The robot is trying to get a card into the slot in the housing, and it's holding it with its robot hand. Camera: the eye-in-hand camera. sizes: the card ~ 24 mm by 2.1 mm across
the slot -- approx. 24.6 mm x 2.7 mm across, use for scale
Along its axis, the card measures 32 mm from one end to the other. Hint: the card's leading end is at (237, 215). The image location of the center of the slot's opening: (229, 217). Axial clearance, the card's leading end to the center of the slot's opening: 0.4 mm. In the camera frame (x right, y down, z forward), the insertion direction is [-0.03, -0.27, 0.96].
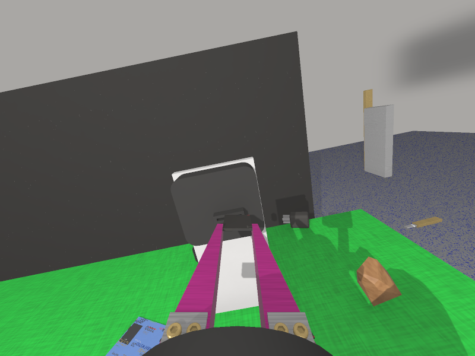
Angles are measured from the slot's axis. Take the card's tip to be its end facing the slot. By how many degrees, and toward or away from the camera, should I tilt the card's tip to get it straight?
7 degrees, toward the camera.
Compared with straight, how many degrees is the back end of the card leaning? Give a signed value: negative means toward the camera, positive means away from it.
-7°
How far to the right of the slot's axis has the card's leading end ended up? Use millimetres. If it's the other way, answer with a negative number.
7.7
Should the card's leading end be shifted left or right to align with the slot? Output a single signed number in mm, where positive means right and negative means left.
-7.7
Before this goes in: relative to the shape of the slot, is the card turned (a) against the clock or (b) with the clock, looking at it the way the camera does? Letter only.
b
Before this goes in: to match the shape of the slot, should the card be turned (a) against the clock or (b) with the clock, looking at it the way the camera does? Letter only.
a
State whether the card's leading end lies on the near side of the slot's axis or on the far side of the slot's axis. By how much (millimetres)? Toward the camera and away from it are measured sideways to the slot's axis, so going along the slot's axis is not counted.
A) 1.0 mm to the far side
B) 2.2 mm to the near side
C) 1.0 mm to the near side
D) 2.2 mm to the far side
B
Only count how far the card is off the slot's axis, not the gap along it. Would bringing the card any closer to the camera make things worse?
Yes
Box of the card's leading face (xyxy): [224, 214, 249, 216]
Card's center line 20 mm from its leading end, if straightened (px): (237, 226)
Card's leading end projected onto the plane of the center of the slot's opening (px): (237, 215)
